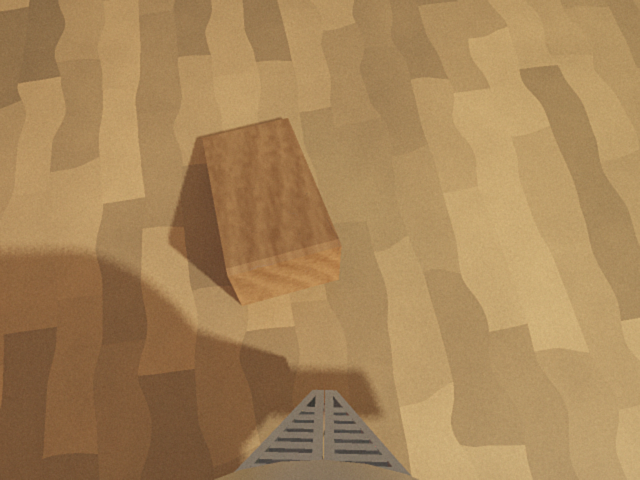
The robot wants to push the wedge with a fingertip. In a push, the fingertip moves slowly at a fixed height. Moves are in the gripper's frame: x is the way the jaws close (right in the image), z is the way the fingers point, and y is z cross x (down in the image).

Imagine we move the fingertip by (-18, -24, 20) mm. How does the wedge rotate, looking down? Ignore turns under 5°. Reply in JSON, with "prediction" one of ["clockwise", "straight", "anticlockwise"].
{"prediction": "clockwise"}
